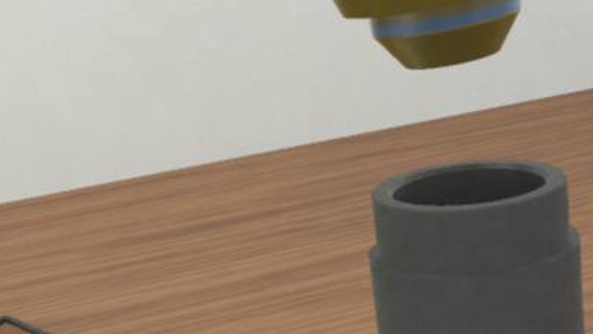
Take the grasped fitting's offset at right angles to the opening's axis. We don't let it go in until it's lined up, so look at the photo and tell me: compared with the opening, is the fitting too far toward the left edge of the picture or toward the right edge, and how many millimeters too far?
Toward the left edge, 1.0 mm
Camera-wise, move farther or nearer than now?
Nearer
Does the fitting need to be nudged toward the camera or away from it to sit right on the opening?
Toward it
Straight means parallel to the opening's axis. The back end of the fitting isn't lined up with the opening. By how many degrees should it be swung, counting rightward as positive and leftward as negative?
+4.8°
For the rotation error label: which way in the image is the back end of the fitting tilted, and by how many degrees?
Left, 4.8°
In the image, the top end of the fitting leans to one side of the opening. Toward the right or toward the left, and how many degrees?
Toward the left, 4.8°
